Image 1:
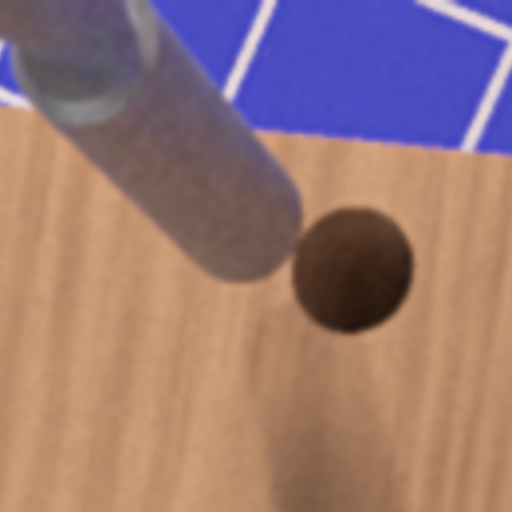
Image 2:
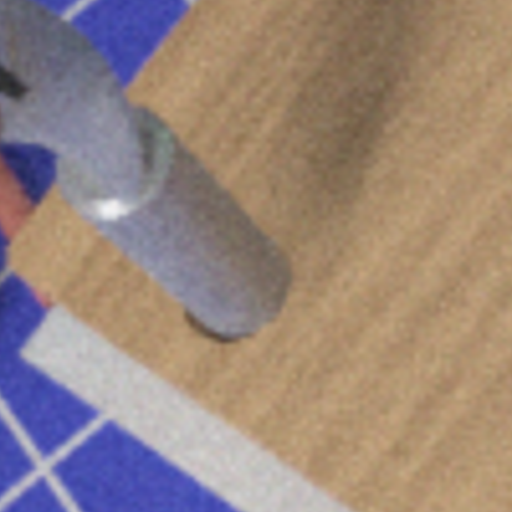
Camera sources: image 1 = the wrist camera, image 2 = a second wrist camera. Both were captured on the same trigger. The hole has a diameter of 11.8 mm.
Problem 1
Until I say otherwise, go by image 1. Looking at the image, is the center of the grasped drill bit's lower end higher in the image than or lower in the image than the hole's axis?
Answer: Higher
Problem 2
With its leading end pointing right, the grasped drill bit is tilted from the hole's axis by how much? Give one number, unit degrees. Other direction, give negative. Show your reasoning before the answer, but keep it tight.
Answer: Leading end at (246, 224)
30 mm back along its center line: (122, 88)
If it were straight, that would be at (122, 88)
The difference has a component of 0.0 px right
At about 12.64 px/mm, that's 0.0 / 12.64 = 0.0 mm
Its rear end leans asin(0.0 / 30) = 0° that way
Answer: 0
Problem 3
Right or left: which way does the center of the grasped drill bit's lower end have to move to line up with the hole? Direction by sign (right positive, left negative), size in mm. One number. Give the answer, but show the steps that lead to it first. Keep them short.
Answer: Leading end at (246, 224), hole at (352, 270)
Gap along the axis ≈ 11.3 mm
Pushed straight in, it lands at (284, 265)
Its miss has a component of 68.3 px left
Scale that way ≈ 10.43 px/mm
Offset = 68.3 / 10.43 = 6.5 mm
Answer: 6.5
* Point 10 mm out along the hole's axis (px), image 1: (322, 233)
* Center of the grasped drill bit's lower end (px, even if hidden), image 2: (244, 288)
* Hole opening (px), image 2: (230, 292)
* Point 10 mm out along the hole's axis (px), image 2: (201, 264)
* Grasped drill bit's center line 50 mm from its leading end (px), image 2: (60, 108)
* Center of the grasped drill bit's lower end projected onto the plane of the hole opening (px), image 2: (275, 320)
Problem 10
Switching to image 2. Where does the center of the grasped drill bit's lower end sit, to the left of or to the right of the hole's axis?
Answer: Right
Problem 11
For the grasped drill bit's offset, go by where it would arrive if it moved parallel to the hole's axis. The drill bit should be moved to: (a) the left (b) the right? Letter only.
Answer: a
